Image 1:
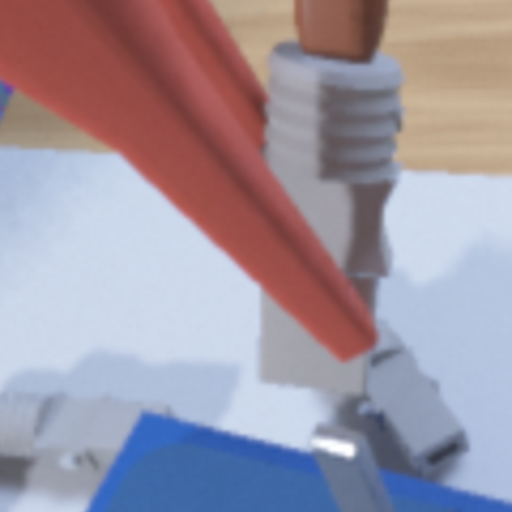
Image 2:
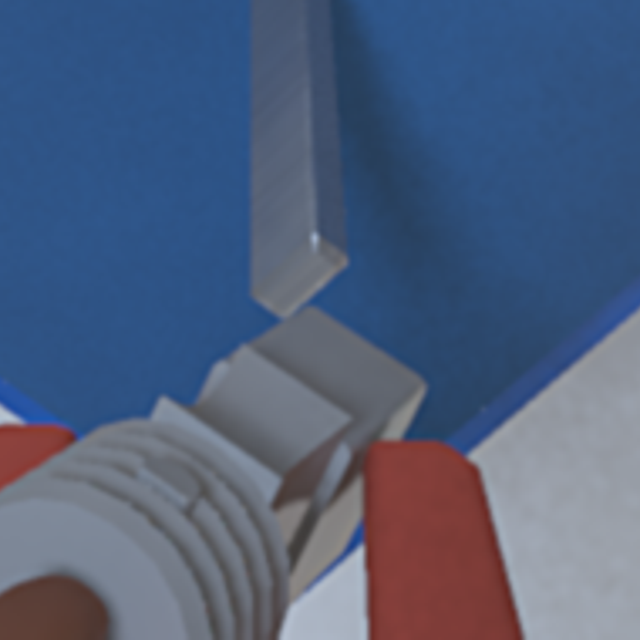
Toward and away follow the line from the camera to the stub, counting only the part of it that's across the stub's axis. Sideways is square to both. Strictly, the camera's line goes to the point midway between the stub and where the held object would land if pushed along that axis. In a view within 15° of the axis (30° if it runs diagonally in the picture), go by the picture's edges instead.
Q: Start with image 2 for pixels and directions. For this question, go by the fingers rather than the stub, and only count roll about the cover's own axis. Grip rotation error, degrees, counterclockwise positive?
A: -25°
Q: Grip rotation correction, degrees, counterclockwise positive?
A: +25°
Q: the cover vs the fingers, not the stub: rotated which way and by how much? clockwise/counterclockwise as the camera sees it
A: clockwise, 25°
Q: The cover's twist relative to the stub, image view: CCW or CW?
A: CCW
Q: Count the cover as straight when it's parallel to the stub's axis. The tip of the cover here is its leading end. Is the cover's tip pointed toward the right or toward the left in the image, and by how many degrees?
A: Toward the right, 20°
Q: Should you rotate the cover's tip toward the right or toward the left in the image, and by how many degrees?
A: Toward the left, 20°
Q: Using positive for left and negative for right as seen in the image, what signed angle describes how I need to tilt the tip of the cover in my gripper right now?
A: 20°
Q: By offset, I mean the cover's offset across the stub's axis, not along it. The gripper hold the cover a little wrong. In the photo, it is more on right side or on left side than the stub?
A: Right side
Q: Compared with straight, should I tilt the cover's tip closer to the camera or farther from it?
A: Closer to the camera.
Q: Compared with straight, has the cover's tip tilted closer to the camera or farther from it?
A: Farther from the camera.
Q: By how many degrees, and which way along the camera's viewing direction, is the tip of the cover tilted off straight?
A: 27° away from the camera
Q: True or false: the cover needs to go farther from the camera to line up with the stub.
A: True
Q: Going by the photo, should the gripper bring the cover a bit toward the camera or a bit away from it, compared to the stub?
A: A bit away from the camera, 0.7 mm.
